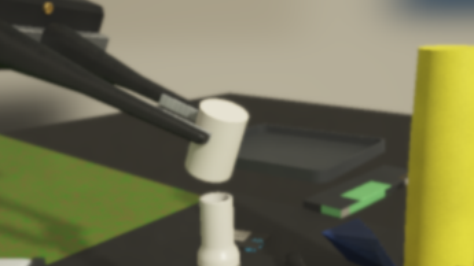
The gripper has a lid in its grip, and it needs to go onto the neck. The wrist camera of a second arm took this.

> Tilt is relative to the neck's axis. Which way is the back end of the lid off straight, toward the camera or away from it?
Toward the camera, by 15°.
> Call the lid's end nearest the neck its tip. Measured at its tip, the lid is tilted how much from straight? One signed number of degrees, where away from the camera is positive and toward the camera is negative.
+15°
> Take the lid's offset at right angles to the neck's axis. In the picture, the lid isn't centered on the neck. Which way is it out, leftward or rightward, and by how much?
Leftward, 2.7 mm
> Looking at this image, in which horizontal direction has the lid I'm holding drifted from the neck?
To the left.
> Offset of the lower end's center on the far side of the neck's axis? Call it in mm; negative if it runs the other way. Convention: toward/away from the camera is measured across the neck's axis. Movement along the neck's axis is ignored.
-1.6
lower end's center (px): (208, 169)
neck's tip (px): (216, 197)
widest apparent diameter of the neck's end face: 32 px
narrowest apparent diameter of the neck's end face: 10 px
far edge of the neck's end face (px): (215, 192)
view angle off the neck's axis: 71°
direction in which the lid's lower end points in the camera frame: [-0.26, 0.86, 0.44]
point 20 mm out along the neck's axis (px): (214, 149)
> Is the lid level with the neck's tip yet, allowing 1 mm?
no
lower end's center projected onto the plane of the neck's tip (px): (209, 199)
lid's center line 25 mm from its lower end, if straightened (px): (205, 106)
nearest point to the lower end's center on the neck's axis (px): (214, 167)
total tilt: 21°
